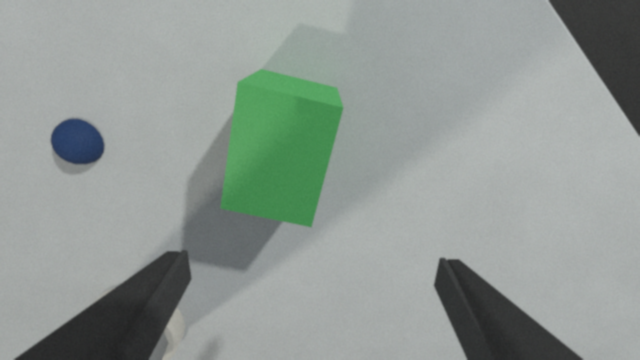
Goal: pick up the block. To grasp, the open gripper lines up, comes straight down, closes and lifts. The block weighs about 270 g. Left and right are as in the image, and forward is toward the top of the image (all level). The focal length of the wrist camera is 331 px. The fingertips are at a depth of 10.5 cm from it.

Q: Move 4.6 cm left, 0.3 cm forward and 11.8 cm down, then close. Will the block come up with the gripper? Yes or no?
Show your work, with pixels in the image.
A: Open fingertips: (183, 144) and (305, 148)
Their height above the table: 4.2 cm
Way in: a finger hits the block at (303, 173).
Answer: No
